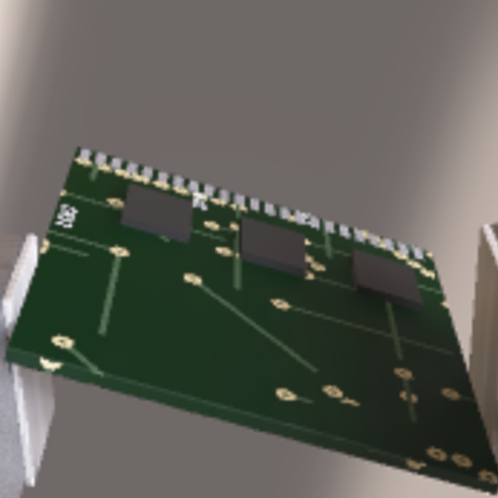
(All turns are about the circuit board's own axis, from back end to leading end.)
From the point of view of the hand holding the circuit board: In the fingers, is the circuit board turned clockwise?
Yes

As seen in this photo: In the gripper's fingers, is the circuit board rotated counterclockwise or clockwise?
Clockwise

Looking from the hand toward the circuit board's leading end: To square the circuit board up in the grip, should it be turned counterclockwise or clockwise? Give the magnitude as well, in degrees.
19° counterclockwise

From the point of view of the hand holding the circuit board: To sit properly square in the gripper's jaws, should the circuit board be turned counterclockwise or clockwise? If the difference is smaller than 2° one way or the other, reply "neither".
Counterclockwise
